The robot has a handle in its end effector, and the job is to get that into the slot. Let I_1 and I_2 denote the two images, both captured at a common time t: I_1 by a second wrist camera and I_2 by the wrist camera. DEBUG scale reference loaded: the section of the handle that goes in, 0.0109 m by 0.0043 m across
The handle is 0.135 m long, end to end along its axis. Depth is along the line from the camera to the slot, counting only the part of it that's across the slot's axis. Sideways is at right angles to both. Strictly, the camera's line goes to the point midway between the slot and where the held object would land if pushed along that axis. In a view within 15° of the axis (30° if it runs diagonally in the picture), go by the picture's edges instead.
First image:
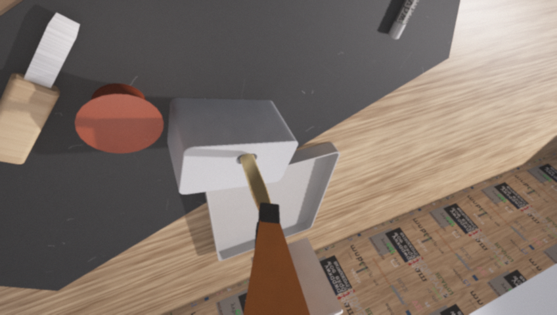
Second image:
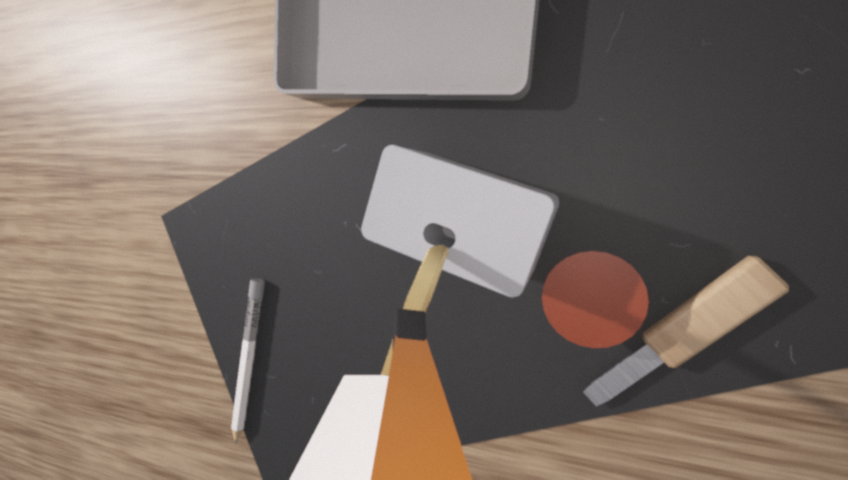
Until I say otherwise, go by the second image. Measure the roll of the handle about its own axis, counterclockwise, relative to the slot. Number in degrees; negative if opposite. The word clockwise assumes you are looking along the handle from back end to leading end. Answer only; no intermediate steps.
24
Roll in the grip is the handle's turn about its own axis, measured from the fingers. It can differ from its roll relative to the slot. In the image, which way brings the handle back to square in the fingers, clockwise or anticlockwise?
clockwise
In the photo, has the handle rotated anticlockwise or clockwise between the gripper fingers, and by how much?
It has rotated 21° anticlockwise between the fingers.
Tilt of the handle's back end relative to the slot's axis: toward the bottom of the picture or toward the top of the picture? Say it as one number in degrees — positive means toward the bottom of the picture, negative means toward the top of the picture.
20
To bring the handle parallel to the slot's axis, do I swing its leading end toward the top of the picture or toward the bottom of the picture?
Down
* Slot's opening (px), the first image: (246, 158)
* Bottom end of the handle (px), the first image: (246, 155)
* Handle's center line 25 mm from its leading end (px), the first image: (252, 172)
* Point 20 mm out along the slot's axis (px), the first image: (255, 177)
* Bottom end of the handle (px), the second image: (439, 247)
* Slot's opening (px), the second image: (439, 236)
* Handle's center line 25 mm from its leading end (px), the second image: (429, 271)
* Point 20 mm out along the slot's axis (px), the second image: (426, 240)
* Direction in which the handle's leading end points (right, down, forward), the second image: [0.21, -0.44, 0.87]
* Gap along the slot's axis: 0.9 mm
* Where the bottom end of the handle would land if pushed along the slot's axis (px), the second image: (439, 247)
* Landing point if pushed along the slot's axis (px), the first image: (245, 154)
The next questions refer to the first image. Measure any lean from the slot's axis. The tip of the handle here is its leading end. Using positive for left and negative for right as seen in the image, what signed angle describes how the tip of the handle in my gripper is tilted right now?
-2°
